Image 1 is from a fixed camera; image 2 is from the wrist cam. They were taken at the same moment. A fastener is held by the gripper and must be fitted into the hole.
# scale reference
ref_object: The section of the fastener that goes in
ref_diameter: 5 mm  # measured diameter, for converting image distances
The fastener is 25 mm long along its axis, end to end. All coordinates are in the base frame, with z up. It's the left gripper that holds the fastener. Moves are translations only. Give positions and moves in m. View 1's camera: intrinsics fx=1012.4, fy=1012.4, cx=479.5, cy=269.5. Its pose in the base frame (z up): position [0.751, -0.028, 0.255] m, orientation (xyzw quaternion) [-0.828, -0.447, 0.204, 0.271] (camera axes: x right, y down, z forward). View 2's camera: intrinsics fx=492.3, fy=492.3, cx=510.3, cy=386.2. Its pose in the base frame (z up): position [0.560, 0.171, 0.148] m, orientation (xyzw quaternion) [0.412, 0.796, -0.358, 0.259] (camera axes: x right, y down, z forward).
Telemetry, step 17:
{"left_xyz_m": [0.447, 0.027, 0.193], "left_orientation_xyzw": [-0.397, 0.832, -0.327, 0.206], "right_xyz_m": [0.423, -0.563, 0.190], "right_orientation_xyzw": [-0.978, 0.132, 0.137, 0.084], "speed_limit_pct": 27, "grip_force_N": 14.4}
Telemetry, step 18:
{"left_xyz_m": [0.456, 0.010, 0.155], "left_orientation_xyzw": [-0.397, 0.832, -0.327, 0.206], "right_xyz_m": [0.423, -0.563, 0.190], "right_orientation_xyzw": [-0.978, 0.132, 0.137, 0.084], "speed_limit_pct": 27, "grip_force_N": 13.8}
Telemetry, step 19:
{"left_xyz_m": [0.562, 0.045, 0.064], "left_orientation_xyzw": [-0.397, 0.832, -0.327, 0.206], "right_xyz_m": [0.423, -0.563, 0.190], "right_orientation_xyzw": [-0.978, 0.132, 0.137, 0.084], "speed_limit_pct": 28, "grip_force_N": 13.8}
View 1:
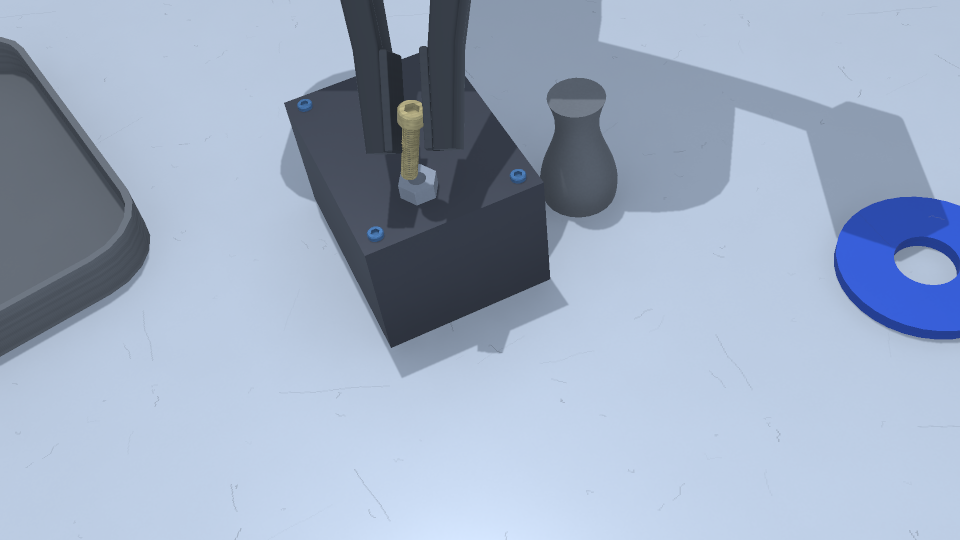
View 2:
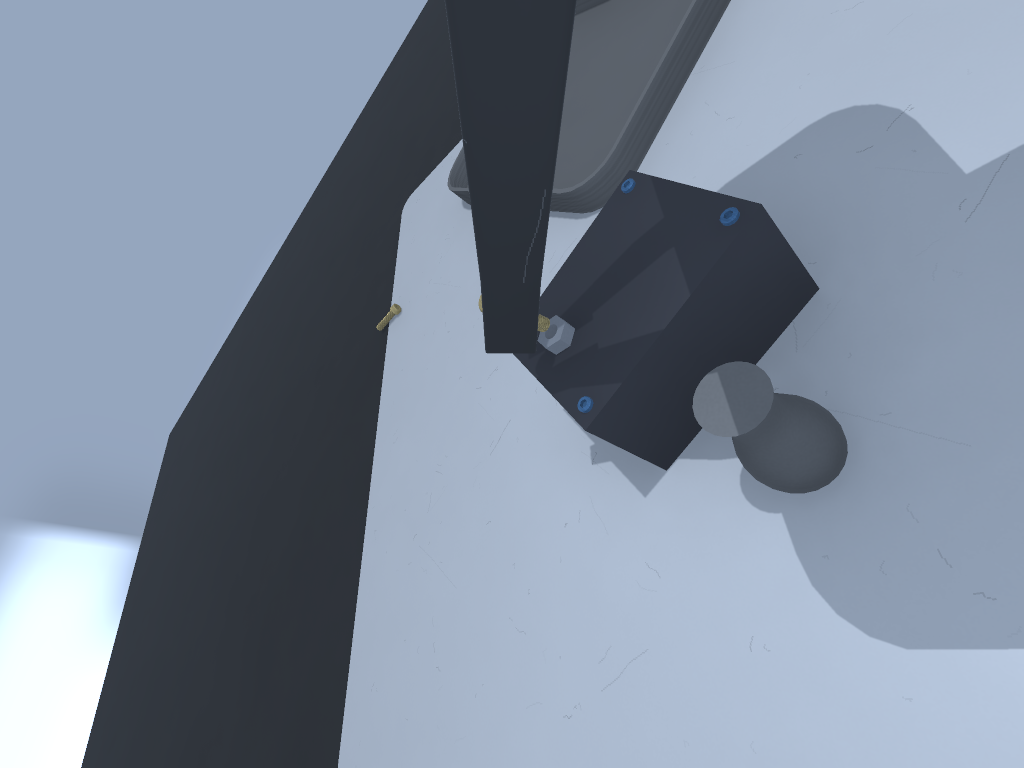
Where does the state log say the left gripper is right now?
[0.562, 0.045, 0.064]
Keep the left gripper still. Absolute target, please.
[0.562, 0.045, 0.064]
